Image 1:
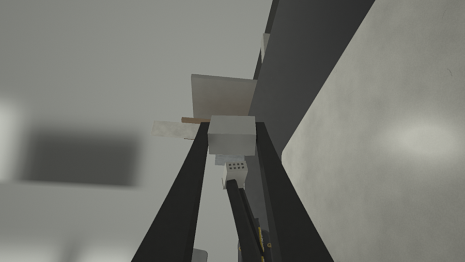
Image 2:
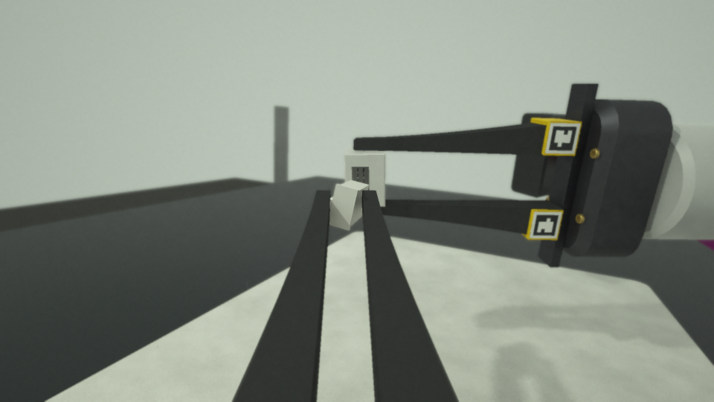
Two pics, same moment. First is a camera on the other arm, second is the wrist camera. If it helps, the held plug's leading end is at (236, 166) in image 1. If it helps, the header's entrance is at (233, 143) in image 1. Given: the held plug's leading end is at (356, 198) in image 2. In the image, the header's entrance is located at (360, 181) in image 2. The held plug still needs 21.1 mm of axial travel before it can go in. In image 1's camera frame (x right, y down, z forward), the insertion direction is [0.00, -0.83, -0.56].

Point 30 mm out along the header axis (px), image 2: (358, 199)
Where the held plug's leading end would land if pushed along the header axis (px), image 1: (236, 142)

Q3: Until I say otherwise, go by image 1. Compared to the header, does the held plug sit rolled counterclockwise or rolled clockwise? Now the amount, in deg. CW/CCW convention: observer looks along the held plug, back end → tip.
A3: Clockwise, 13°

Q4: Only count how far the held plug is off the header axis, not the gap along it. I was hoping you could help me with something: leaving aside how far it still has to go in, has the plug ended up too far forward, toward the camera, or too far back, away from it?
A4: back

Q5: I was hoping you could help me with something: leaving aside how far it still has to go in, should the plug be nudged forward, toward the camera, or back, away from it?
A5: forward
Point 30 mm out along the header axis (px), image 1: (233, 176)

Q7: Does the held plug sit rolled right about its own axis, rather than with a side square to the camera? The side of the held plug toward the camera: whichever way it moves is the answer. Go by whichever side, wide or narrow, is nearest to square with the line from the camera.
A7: Yes

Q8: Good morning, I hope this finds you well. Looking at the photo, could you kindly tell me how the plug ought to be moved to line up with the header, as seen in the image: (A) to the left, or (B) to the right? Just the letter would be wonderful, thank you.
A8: A
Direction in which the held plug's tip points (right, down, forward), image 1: [0.13, -0.69, -0.71]
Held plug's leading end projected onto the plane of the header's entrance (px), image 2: (357, 186)

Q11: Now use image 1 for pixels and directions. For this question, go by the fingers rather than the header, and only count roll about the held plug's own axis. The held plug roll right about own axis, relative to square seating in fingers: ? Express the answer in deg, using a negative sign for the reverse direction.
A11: +13

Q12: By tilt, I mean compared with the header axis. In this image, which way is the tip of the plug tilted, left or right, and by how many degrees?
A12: Right, 8 degrees

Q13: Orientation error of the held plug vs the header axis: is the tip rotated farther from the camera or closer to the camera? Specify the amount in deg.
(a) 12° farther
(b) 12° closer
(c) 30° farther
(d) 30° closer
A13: b

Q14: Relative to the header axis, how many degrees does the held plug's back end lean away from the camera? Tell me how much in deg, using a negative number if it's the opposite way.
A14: +12
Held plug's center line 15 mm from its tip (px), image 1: (233, 177)
